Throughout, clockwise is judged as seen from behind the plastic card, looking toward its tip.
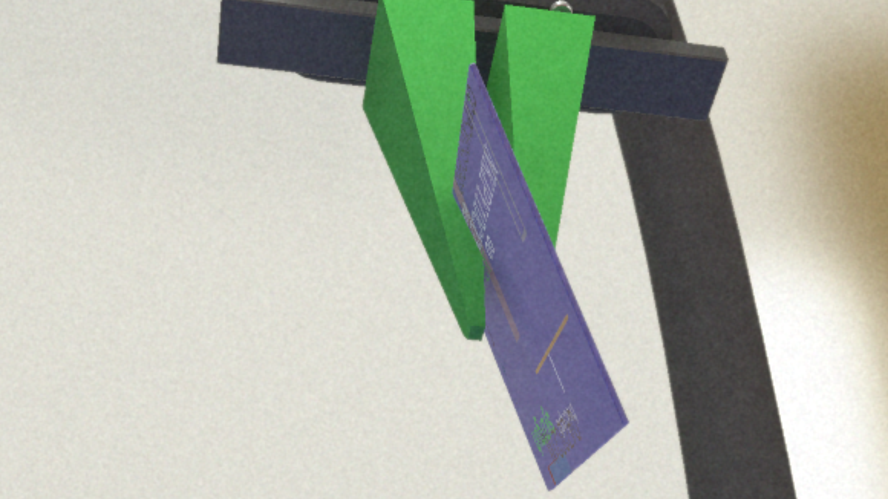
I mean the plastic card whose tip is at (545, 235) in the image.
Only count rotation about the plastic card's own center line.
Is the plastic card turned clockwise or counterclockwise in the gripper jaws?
clockwise
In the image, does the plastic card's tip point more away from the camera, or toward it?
toward
